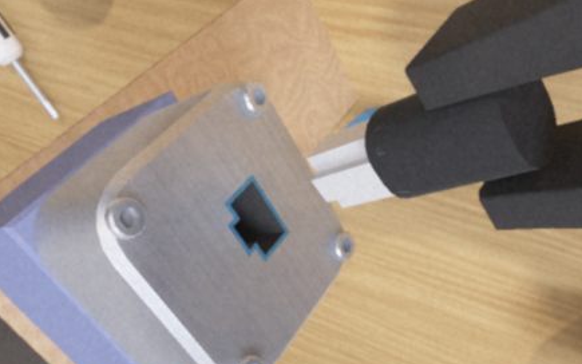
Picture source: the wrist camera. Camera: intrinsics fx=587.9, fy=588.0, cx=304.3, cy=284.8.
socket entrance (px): (258, 218)
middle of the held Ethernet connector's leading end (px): (332, 172)
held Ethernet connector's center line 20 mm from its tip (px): (418, 146)
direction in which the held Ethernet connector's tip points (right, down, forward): [-0.64, 0.06, 0.76]
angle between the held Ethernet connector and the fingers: 5°
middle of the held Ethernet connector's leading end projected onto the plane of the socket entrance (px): (290, 181)
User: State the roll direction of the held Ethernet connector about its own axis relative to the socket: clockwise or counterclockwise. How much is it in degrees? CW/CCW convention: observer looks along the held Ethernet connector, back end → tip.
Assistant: counterclockwise, 3°
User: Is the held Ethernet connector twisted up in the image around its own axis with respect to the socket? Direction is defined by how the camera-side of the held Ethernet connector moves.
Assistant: no
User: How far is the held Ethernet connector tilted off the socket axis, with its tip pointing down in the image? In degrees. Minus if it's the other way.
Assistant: 4
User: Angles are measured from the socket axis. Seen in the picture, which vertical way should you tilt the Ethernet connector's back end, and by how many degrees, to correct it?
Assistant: Down, 4°
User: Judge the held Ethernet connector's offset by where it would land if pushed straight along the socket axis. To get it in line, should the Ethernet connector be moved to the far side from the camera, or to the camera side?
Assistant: To the camera side, 10.0 mm.
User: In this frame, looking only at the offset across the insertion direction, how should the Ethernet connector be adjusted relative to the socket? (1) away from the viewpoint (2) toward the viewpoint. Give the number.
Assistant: 2
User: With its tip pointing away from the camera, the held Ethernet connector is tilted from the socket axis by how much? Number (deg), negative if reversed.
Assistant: 4
